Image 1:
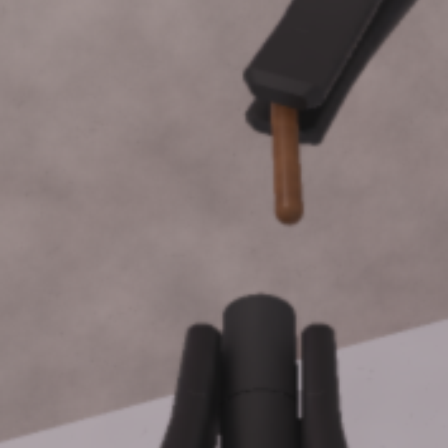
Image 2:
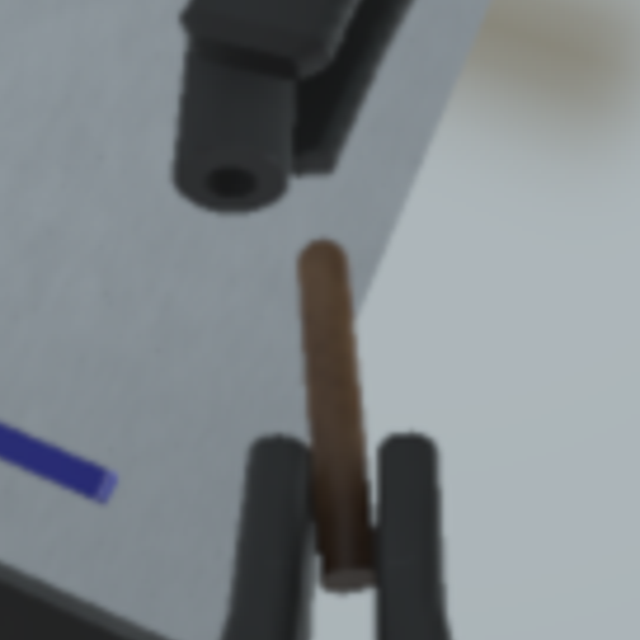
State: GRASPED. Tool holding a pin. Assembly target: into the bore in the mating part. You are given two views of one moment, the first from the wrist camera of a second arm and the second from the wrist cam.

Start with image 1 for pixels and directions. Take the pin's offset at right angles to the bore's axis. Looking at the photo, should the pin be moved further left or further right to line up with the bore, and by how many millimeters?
Further left, 5 mm
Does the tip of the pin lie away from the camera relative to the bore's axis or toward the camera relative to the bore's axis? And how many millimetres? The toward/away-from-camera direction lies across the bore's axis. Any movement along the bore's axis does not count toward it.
9 mm toward
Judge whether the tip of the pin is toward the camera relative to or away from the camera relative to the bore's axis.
toward
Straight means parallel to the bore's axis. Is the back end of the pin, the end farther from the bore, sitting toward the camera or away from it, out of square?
Toward the camera
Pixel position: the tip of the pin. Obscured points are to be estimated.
(289, 223)
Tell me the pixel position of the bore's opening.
(259, 313)
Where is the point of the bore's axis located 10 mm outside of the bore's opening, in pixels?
(258, 260)
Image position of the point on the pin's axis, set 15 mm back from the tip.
(285, 148)
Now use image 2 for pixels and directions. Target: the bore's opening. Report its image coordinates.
(230, 182)
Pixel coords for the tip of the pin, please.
(321, 243)
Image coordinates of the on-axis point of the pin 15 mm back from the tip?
(334, 401)
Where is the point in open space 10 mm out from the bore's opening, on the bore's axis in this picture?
(223, 274)
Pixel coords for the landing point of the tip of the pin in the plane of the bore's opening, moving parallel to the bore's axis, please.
(323, 148)
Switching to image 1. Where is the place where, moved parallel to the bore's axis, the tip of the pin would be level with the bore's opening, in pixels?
(292, 277)
